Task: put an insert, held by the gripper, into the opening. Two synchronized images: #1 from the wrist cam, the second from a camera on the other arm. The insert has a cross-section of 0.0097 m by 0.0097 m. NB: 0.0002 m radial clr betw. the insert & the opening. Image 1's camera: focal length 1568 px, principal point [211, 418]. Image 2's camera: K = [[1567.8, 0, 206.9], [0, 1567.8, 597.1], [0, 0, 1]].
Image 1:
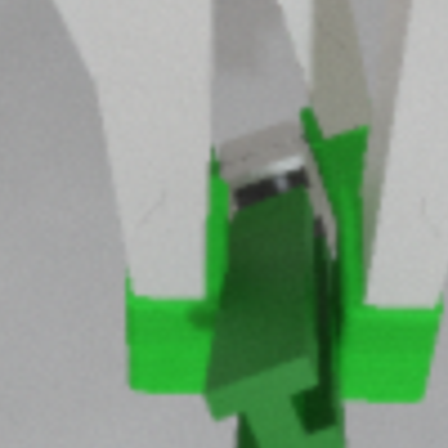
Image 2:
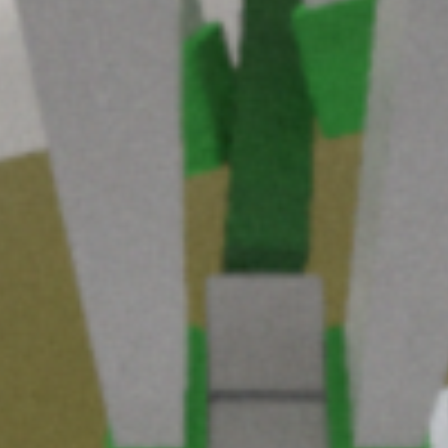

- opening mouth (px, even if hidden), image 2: [262, 311]
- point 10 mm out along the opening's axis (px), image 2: [261, 240]
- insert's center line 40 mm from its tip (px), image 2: [277, 34]
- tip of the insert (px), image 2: [263, 275]

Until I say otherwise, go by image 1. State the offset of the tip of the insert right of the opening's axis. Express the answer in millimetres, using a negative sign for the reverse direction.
0.2
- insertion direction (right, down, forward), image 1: [0.01, -0.29, 0.96]

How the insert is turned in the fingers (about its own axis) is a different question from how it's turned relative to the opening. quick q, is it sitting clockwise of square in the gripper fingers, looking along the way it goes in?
no
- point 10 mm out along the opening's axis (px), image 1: [282, 227]

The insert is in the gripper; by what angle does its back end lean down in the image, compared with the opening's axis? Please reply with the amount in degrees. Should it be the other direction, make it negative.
4
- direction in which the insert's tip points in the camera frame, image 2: [-0.06, 0.87, -0.48]
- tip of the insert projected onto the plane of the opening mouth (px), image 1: [281, 225]
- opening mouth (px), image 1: [279, 214]
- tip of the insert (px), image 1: [282, 233]
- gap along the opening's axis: 6.0 mm
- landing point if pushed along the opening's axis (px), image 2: [264, 318]
